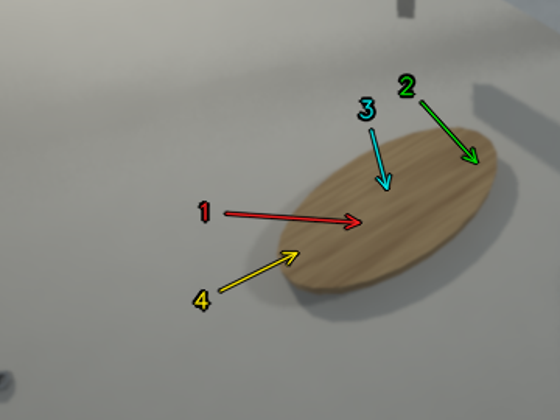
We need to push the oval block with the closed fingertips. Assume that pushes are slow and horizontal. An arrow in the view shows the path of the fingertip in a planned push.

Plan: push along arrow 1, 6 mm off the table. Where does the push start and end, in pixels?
From (226, 213) to (358, 222)

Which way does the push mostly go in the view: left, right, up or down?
right

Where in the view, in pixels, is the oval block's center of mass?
(392, 205)

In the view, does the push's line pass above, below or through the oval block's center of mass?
Below it

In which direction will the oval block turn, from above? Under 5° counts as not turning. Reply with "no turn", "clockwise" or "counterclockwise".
counterclockwise
